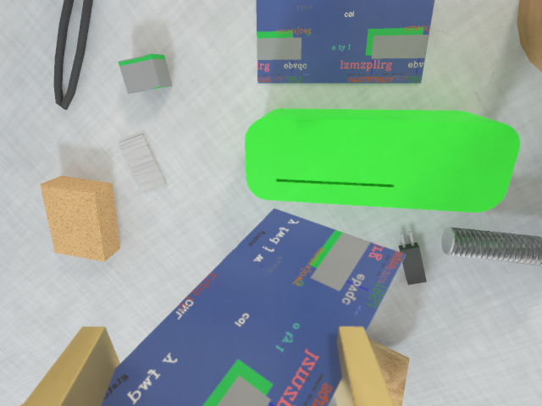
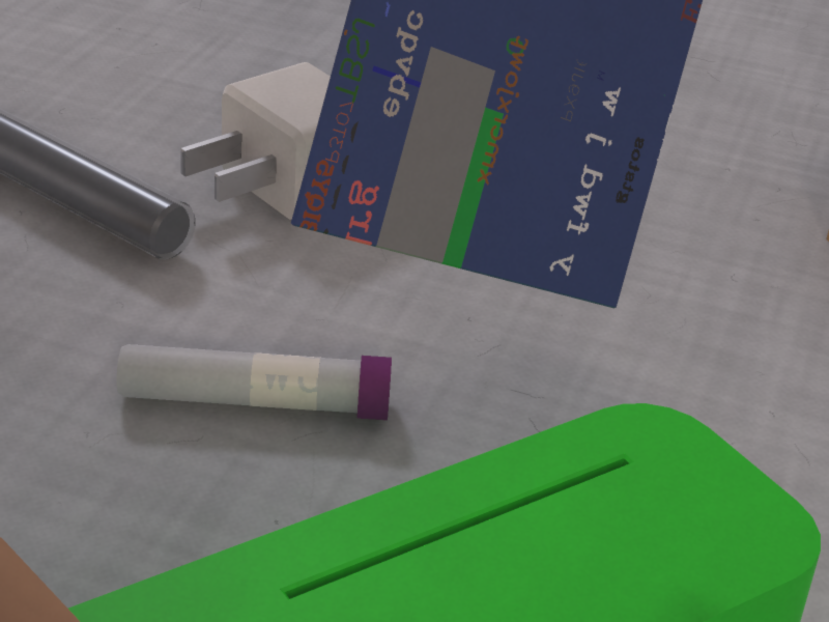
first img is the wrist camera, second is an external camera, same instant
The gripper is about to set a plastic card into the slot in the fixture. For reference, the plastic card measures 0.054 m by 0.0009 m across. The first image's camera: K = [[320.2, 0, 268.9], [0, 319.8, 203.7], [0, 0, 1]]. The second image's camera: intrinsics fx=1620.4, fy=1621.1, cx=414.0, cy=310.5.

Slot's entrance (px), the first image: [333, 183]
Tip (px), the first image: [332, 228]
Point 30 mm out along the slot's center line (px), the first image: [333, 208]
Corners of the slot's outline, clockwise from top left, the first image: [278, 179], [391, 184], [391, 187], [278, 181]
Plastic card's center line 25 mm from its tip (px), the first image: [296, 275]
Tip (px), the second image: [467, 270]
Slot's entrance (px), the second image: [467, 521]
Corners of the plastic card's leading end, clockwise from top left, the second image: [300, 227], [604, 305], [608, 307], [304, 228]
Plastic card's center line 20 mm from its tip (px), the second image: [511, 111]
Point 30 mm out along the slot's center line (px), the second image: [489, 336]
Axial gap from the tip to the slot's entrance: 36.0 mm
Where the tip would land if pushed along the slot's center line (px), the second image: [443, 495]
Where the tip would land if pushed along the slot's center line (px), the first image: [331, 195]

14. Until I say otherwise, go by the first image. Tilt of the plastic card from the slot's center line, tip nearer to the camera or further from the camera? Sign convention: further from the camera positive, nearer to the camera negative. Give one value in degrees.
-18

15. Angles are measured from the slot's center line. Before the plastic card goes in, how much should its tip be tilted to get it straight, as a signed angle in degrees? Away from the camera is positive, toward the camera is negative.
+18°

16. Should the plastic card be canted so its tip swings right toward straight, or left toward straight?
Left

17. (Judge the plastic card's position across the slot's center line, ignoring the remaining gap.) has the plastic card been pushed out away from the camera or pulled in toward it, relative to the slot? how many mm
pushed out away from the camera, 5.9 mm

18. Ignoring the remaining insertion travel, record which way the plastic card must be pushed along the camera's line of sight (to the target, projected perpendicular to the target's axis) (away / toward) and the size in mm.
Toward, 5.9 mm

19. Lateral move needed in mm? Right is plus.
0.7 mm

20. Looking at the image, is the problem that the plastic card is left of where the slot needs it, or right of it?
It's left of it.

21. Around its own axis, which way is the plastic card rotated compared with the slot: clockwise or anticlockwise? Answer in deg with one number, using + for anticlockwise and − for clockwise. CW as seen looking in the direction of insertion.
1

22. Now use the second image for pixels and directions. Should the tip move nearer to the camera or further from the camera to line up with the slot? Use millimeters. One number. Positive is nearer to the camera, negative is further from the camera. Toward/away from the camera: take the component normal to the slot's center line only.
4.7

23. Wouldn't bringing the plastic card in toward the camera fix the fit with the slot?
Yes

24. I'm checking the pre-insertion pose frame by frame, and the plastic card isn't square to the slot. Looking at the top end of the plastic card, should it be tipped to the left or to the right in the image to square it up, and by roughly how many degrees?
To the left, about 9°
